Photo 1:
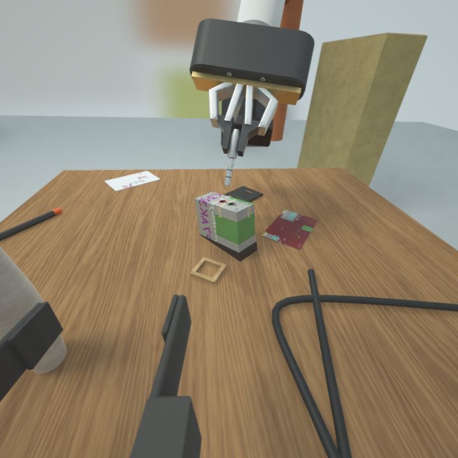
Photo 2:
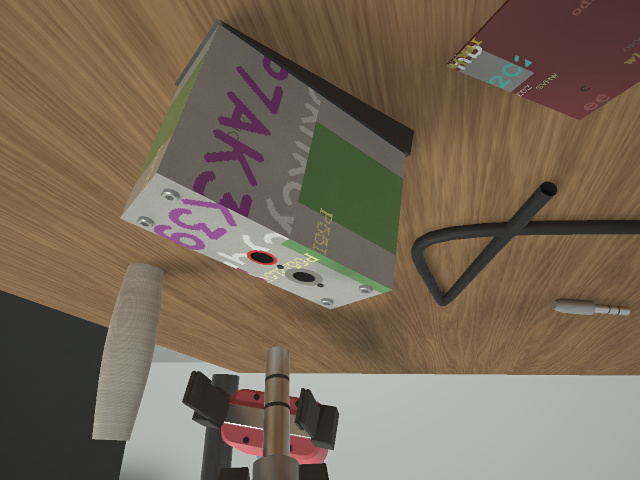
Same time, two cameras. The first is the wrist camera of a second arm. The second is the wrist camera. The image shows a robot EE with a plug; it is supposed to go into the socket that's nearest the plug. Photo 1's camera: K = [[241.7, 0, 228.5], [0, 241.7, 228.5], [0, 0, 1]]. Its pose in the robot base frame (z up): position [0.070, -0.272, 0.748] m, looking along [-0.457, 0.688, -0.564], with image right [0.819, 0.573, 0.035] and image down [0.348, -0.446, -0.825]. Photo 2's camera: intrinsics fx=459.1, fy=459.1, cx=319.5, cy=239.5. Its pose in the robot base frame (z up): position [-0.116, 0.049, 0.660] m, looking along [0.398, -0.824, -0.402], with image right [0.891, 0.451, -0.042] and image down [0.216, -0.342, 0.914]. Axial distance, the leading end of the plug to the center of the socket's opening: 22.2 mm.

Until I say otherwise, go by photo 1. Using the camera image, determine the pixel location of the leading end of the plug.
(227,185)
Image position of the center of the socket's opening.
(231,204)
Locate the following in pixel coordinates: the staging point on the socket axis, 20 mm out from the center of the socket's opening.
(230,187)
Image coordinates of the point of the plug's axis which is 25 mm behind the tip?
(231,162)
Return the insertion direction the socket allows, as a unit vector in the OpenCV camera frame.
[0.07, 0.88, 0.47]
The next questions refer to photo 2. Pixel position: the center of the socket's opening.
(303,277)
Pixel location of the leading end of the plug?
(277,350)
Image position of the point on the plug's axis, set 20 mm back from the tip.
(276,421)
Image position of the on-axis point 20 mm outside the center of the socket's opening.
(290,343)
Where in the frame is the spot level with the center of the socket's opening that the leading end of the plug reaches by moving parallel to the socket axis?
(293,276)
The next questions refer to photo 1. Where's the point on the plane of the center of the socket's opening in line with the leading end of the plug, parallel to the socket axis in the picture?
(228,204)
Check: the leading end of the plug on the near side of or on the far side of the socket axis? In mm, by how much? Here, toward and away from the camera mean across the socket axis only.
0.5 mm to the near side
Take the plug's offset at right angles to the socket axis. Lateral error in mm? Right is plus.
-3.4 mm
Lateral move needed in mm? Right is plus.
3.4 mm
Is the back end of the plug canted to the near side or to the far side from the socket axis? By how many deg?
16° to the far side
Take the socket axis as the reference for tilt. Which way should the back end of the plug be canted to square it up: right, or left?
It should be canted left.
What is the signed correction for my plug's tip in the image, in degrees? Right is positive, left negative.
15°
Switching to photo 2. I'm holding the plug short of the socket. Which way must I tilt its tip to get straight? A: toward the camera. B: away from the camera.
A
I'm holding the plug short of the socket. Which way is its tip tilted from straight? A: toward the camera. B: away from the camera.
B
